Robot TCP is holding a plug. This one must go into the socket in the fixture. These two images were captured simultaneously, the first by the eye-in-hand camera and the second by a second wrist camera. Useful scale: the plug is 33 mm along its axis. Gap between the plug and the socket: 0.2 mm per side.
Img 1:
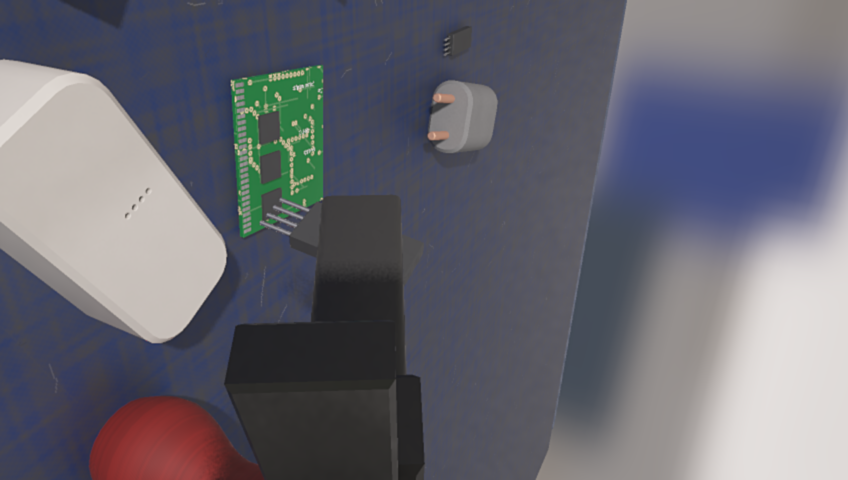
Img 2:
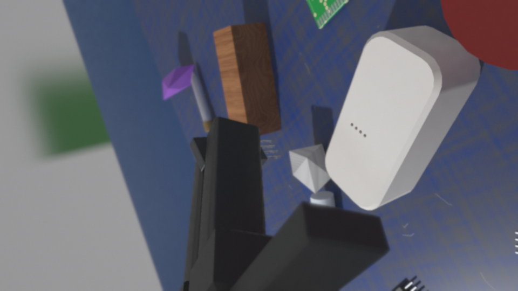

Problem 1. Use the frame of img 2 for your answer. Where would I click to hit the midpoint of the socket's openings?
(358, 129)

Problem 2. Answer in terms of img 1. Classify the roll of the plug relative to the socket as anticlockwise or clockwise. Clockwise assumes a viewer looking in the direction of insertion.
Clockwise

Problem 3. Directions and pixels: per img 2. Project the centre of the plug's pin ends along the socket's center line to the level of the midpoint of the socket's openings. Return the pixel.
(346, 126)

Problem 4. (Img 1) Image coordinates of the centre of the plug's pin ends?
(271, 210)

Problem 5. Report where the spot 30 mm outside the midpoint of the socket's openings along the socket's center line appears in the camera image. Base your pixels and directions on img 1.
(237, 233)

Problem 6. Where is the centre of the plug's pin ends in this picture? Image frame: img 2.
(275, 148)

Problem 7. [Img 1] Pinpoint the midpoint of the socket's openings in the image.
(138, 203)

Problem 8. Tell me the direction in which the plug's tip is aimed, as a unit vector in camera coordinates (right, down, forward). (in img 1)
[-0.92, -0.35, 0.19]

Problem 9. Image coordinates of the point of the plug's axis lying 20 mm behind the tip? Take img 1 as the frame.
(355, 244)

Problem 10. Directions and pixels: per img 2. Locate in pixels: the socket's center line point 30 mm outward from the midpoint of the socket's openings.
(300, 148)

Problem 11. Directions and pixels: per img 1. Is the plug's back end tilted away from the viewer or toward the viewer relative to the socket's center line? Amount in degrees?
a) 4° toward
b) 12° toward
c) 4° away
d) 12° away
d

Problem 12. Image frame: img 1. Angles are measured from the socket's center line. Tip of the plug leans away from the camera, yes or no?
No

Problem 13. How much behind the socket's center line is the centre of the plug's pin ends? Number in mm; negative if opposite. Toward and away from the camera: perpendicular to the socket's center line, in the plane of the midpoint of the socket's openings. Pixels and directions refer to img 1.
0.4

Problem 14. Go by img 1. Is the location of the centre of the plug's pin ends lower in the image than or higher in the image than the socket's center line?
Higher

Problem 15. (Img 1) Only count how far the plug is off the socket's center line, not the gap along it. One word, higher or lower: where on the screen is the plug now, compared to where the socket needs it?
higher

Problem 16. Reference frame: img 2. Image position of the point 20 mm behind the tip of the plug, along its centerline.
(230, 151)

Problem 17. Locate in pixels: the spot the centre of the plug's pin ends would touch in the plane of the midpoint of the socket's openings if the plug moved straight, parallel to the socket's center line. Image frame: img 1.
(147, 176)

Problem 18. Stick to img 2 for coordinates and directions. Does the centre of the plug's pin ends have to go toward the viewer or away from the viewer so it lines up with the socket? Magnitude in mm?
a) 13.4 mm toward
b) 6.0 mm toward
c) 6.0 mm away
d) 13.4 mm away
b
